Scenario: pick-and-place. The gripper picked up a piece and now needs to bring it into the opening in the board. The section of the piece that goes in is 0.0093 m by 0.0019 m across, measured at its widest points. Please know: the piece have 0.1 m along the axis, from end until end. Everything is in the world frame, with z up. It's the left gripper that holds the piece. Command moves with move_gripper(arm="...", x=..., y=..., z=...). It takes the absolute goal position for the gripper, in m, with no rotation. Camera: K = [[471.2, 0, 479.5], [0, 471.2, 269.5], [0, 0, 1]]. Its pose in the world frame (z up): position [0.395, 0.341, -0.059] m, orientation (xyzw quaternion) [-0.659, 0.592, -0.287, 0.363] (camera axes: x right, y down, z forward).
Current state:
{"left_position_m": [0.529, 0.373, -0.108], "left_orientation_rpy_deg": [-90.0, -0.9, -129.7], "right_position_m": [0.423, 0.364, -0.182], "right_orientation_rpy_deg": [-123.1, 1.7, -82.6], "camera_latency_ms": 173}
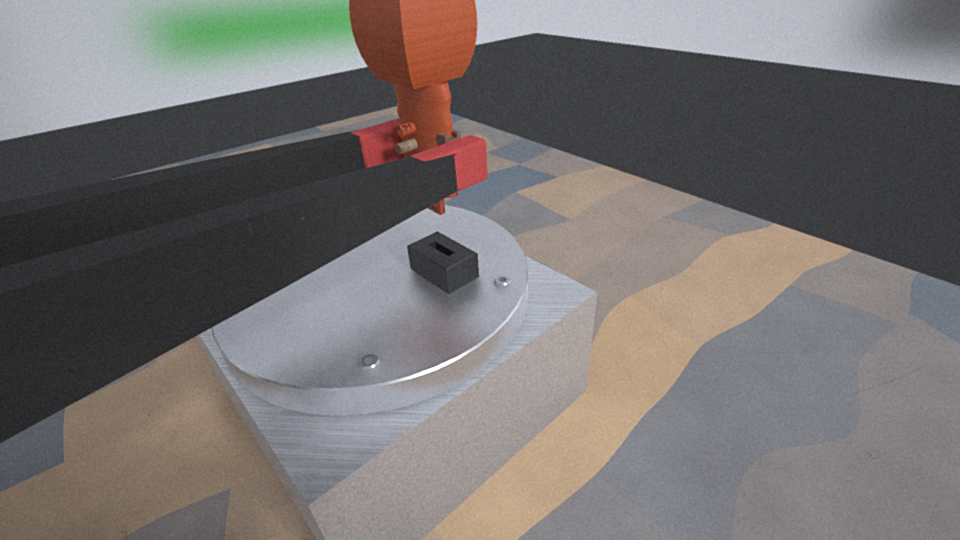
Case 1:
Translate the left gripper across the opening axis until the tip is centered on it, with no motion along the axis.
move_gripper(arm="left", x=0.523, y=0.370, z=-0.108)
